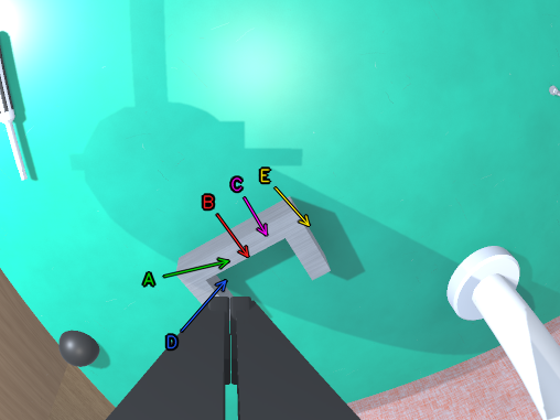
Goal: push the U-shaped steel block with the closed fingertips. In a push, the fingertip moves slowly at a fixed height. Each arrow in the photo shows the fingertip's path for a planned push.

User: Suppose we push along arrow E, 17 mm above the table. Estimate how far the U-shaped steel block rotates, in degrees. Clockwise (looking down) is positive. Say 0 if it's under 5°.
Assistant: 19
